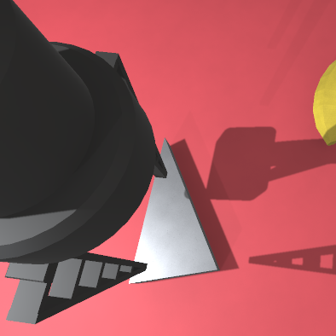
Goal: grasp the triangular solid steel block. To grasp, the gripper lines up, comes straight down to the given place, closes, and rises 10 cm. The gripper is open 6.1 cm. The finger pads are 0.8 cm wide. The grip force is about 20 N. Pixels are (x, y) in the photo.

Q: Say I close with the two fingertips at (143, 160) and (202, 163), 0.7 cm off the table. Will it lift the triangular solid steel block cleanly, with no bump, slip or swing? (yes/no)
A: no
